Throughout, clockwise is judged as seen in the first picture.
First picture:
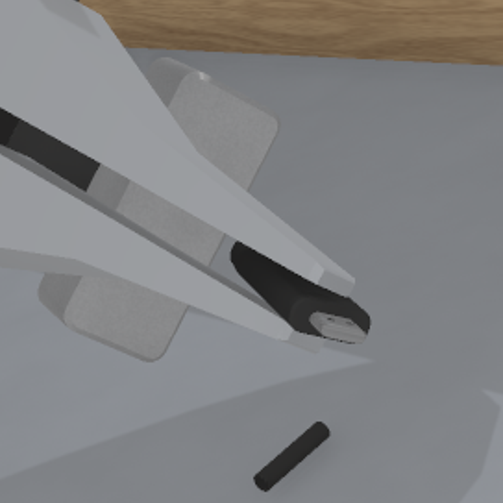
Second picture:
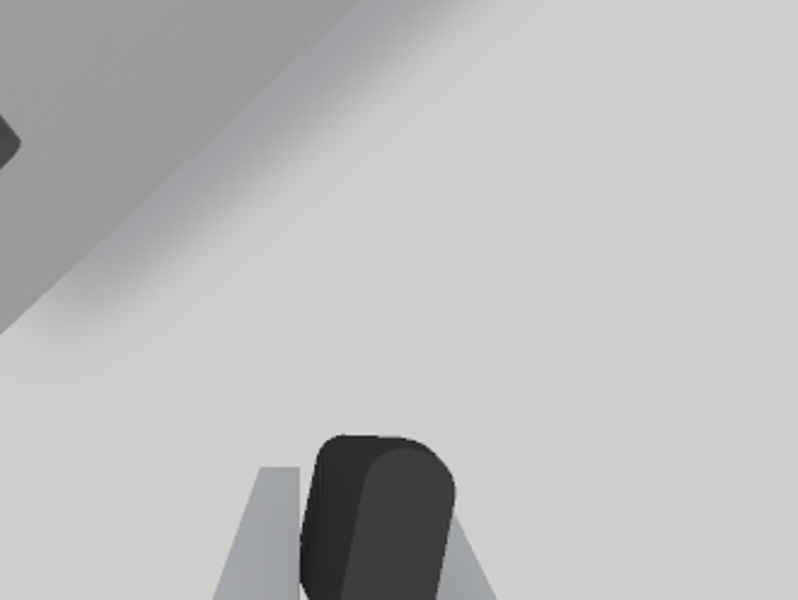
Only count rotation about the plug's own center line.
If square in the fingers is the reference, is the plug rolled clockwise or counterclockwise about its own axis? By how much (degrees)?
Counterclockwise, 12°
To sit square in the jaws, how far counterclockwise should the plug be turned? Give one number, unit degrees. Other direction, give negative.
-12
